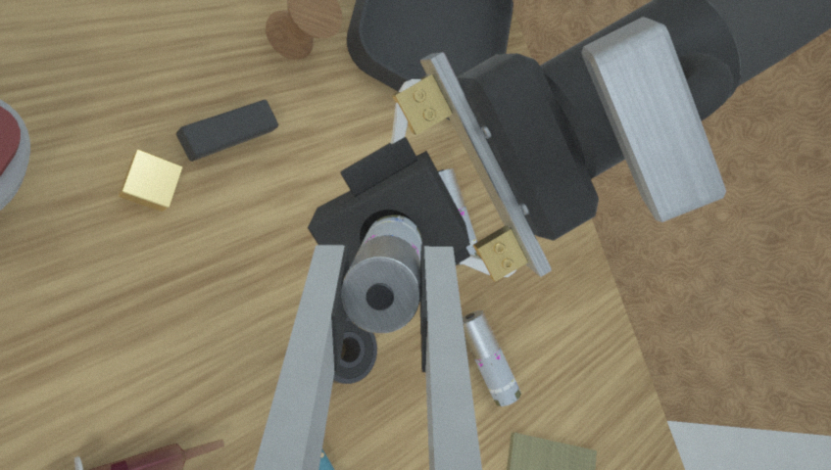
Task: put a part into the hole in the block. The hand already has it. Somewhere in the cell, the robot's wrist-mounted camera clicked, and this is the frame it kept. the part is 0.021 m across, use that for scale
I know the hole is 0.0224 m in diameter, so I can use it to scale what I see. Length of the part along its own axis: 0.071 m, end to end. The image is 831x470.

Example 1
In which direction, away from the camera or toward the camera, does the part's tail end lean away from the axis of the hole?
toward

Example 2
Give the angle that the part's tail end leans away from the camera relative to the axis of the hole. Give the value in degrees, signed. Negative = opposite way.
-10.1

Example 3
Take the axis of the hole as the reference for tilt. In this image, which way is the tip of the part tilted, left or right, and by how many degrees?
Right, 2.0 degrees

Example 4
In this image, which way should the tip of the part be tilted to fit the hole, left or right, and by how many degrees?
Left, 2.0 degrees

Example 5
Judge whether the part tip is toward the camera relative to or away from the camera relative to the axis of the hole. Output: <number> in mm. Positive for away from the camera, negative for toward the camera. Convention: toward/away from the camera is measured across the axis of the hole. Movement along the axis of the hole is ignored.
0.5

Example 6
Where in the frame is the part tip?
(394, 242)

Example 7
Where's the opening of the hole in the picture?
(389, 237)

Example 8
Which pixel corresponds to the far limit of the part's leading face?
(391, 269)

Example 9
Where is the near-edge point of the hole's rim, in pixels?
(391, 209)

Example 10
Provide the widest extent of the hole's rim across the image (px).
59 px

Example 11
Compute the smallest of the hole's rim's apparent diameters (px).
54 px

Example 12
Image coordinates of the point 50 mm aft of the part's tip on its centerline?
(385, 276)

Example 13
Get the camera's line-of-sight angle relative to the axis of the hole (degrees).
21.5°

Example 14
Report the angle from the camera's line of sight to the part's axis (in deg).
11.9°

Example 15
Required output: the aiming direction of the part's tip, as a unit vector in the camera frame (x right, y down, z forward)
[0.02, -0.19, 0.98]

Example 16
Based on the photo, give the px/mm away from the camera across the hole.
2.4

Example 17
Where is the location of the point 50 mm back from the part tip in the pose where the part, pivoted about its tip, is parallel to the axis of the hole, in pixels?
(388, 304)

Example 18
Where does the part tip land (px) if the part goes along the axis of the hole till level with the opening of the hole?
(394, 239)

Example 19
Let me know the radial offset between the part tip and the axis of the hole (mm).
2.2 mm
